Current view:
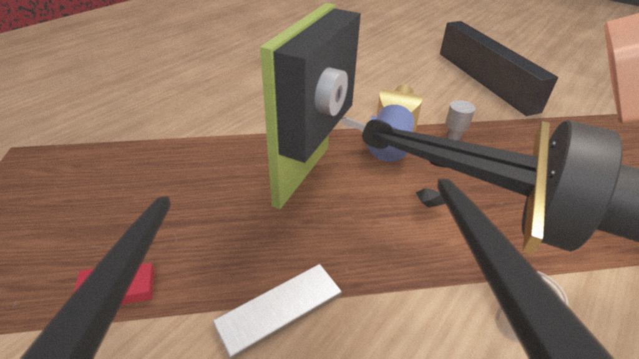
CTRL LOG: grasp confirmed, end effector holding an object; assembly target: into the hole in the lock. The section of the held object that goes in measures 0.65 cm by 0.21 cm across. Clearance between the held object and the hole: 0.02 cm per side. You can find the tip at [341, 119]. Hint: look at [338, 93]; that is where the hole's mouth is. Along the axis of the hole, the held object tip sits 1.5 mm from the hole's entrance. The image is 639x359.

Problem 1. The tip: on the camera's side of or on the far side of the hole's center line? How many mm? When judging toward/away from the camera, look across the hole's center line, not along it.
Far side, 16 mm
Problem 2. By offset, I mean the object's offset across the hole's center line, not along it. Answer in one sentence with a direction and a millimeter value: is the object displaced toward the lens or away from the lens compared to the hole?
It is displaced 16 mm away from the lens.
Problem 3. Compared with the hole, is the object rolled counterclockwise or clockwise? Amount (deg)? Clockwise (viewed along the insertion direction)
Hard to tell from this view: somewhere between 29° clockwise and 24° counterclockwise. A closer look or another angle would help.
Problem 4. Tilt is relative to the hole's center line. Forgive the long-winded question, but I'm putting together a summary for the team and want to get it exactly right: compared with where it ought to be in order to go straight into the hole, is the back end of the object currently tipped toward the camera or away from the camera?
Away
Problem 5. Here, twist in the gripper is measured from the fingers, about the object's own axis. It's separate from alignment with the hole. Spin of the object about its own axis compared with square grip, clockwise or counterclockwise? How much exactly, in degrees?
Hard to tell from this view: somewhere between 52° clockwise and 1° counterclockwise. A closer look or another angle would help.
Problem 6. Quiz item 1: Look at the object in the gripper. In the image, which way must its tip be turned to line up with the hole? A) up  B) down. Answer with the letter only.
B
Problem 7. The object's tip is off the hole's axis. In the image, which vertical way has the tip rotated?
Up
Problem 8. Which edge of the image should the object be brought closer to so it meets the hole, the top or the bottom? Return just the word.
top
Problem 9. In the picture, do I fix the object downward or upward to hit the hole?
Fix it upward in the picture.
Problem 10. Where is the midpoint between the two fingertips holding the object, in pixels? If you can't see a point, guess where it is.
[375, 132]
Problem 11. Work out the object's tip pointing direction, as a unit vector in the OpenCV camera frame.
[-0.92, -0.38, 0.08]
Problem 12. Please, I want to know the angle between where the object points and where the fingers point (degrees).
15°
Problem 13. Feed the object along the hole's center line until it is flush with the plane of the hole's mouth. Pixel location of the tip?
[339, 119]
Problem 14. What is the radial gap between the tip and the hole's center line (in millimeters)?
24 mm
